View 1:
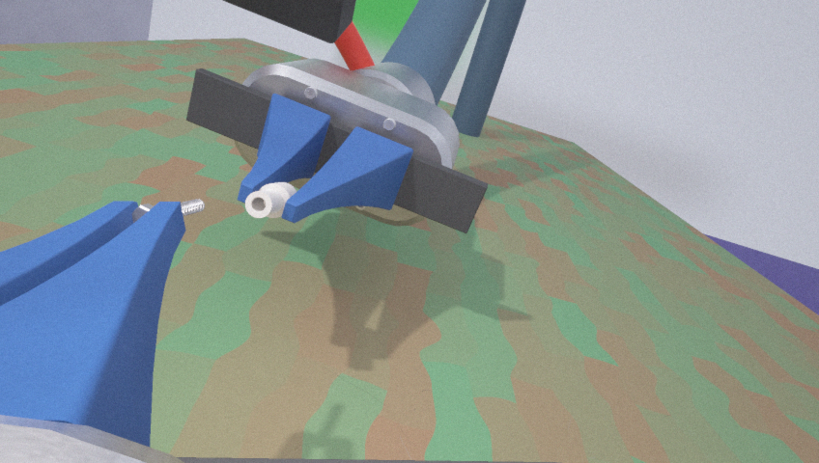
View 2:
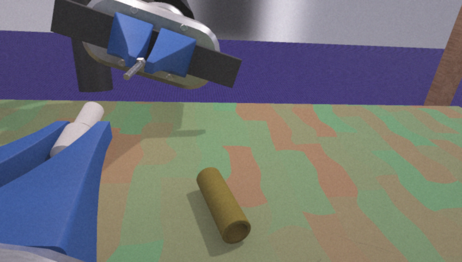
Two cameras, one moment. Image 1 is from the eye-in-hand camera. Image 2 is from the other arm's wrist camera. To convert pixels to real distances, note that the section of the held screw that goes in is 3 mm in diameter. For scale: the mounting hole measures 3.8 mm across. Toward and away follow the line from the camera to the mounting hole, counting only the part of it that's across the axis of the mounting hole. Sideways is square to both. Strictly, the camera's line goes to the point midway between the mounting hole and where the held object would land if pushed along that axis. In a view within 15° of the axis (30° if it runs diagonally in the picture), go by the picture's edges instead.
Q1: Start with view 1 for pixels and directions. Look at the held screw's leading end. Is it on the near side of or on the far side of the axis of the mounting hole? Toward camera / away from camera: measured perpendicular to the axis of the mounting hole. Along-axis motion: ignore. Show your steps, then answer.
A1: View 1: tip at (199, 205), mounting hole at (258, 204)
View 2: tip at (126, 77), mounting hole at (93, 109)
Let g be the gap along the axis, d the offset away from view 1's camera, and s the offset downward in view 1
s ≈ -3.1 mm
In view 1 it looks 12.4 mm out along the axis: 0.3 g + 0.95 d + 0.03 s = 12.4
In view 2 it looks 18.8 mm out along the axis: 0.66 g + 0.02 d - 0.75 s = 18.8
Solving: g = 24.8 mm, d = 5.3 mm
Answer: far side
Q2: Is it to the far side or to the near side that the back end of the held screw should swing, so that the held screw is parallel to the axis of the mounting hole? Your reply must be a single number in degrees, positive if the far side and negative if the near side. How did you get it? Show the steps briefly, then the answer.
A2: If it were straight, the held screw would be seen about 23° from end-on
It's seen about 34° from end-on
Its back end leans 34 - 23 = 11° to the far side, so its tip points to the near side
Answer: -11
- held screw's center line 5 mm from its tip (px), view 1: (185, 208)
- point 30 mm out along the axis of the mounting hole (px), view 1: (216, 215)
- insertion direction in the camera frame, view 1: [0.02, -0.13, 0.99]
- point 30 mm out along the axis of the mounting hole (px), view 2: (115, 70)
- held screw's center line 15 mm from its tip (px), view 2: (139, 65)
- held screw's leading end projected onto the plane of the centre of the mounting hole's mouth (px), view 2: (110, 110)
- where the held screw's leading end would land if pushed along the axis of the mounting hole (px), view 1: (236, 197)
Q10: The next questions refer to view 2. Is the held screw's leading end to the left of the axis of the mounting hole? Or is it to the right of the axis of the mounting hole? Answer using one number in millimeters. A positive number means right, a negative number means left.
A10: +5.3
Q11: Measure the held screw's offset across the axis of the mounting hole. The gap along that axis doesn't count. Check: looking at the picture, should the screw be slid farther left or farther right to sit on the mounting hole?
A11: Farther left
